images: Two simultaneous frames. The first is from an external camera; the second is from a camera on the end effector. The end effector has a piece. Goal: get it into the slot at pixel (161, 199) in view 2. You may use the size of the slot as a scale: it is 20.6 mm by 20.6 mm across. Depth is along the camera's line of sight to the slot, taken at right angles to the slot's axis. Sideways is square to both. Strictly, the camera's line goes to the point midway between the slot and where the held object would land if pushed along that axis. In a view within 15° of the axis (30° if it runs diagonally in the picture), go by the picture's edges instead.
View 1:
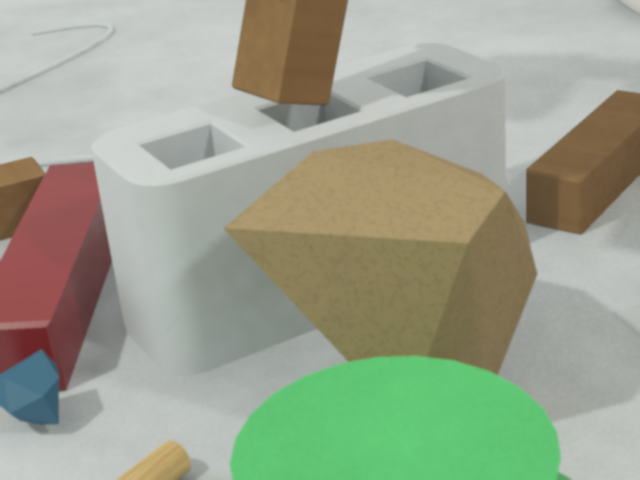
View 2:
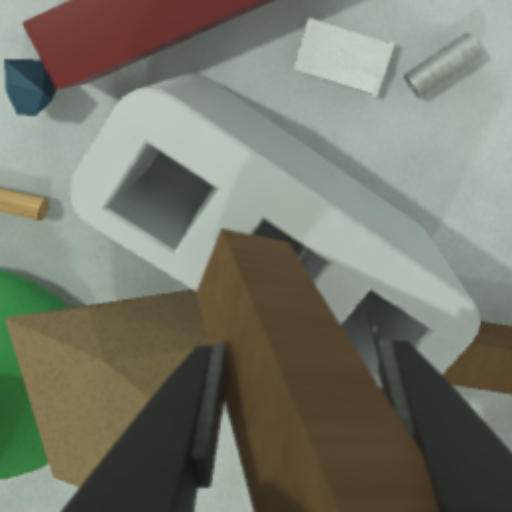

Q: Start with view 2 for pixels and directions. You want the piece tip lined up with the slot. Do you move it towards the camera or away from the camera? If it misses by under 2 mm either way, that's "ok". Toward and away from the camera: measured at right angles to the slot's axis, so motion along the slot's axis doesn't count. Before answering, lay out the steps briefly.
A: View 2: tip at [242, 265], slot at [161, 199]
View 1: tip at [279, 97], slot at [191, 143]
Let g be the gap along the axis, d the offset away from view 2's camera, and s the offset to the right in view 2
s ≈ 25.3 mm
In view 2 it looks 0.7 mm out along the axis: 0.4 g + 0.89 d - 0.23 s = 0.7
In view 1 it looks 8.8 mm out along the axis: 0.92 g - 0.33 d + 0.2 s = 8.8
Solving: g = 5.8 mm, d = 4.7 mm
=> towards
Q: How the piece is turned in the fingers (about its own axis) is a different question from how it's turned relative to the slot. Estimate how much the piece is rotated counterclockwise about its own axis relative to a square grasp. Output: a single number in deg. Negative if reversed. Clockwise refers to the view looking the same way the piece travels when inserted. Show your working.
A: Across its tip, its midline runs from [210, 259] to [271, 270]
Square in the fingers, that would run from [208, 272] to [274, 258]
So it's rolled about 25° clockwise
=> -25
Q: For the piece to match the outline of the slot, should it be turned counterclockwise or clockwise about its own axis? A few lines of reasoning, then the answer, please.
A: Across its tip, its midline runs from [210, 259] to [271, 270]
Matched to the slot, that would run from [214, 253] to [268, 276]
So it's rolled about 13° counterclockwise
=> clockwise
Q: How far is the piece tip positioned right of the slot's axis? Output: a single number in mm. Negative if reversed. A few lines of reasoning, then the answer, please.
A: Tip at [242, 265], slot at [161, 199]
Gap along the axis ≈ 5.7 mm
Pushed straight in, it lands at [244, 255]
Its miss has a component of 99.5 px right
Scale that way ≈ 3.93 px/mm
Offset = 99.5 / 3.93 = 25.3 mm
=> +25.3
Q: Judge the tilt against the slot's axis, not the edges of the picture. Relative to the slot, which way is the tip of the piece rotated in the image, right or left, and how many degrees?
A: Left, 21 degrees
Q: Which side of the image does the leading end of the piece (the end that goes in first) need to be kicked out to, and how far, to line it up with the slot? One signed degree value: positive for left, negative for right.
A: -21°
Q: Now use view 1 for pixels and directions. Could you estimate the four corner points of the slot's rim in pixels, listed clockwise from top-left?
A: [138, 142], [210, 121], [246, 145], [171, 168]
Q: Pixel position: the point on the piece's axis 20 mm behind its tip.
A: [293, 20]
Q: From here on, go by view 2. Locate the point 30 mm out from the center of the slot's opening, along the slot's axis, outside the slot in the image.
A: [121, 247]
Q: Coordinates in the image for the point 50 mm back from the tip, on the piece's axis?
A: [314, 431]
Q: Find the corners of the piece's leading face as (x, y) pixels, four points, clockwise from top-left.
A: [222, 229], [284, 242], [260, 297], [199, 288]
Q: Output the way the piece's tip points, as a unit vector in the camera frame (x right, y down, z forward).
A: [-0.33, -0.38, 0.86]
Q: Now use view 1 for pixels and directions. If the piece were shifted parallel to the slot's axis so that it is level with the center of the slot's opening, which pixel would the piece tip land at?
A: [281, 118]
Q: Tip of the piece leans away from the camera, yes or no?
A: No
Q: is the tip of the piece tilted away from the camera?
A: no
